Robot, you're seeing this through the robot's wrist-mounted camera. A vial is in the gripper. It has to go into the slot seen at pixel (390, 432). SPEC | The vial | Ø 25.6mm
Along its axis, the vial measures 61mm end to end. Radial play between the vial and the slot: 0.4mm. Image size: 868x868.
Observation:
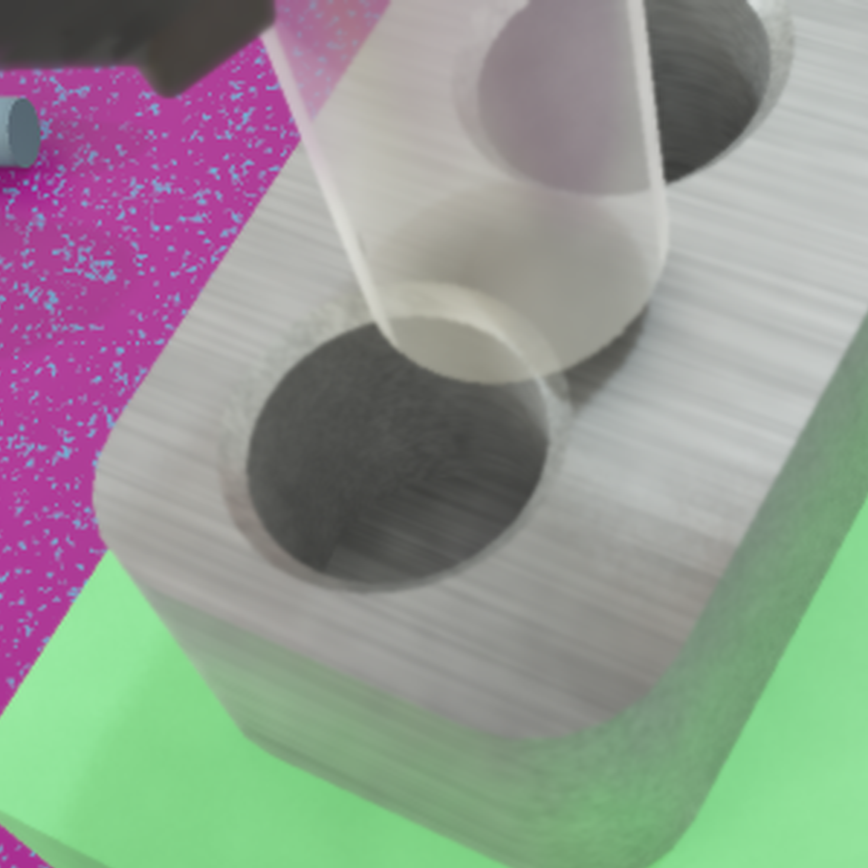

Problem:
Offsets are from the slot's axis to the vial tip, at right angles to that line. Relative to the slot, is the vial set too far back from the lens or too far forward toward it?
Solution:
Too far back from the lens, 10.9 mm.
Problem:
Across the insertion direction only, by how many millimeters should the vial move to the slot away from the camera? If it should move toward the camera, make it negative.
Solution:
-10.9 mm
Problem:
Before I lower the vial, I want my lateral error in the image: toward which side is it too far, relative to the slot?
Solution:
The right.
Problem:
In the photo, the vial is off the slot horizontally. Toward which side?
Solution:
The right side
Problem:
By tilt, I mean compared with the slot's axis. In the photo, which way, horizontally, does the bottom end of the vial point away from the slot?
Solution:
Right
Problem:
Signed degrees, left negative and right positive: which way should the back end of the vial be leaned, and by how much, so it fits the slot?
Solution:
+2°
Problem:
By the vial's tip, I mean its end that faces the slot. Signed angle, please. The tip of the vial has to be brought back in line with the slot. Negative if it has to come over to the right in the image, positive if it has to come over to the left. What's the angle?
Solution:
2°
